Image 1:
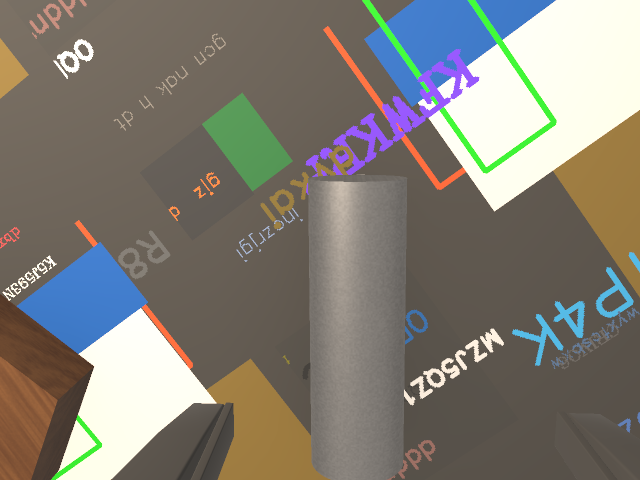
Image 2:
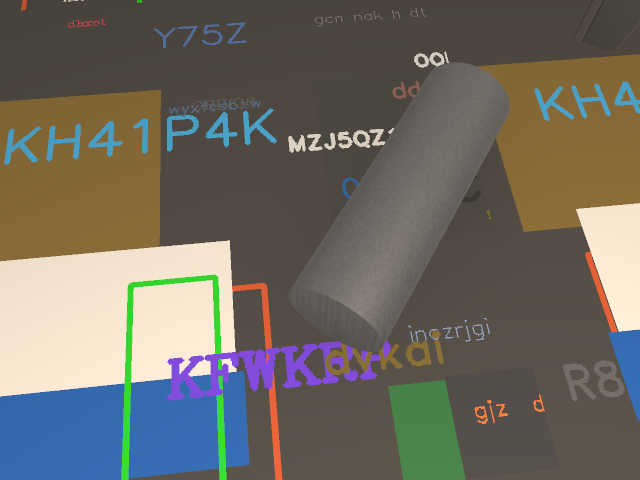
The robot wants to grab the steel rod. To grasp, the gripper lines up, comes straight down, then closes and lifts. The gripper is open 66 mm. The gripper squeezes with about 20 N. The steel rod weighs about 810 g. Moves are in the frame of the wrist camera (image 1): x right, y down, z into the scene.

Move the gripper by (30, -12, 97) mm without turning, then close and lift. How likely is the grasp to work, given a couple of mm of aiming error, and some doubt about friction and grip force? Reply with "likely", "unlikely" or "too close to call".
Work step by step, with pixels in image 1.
Open fingertips: (352, 310) and (537, 313)
Their height above the table: 21 mm
Way in: a finger hits the steel rod at (352, 311).
Answer: unlikely
